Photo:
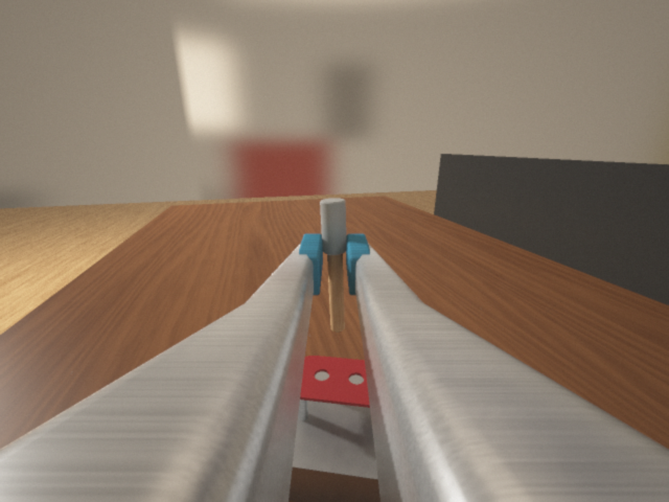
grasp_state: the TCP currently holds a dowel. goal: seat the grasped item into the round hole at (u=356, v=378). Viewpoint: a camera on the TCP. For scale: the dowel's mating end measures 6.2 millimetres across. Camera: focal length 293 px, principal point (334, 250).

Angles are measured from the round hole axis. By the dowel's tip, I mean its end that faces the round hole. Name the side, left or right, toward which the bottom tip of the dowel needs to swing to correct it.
left

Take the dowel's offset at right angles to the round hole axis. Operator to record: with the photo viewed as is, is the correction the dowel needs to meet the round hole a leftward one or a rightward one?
Rightward

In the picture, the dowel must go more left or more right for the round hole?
More right

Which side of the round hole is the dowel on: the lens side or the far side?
the lens side

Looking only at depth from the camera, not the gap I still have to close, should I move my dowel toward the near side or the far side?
Toward the far side.

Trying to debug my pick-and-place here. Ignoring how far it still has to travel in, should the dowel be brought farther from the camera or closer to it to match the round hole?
Farther
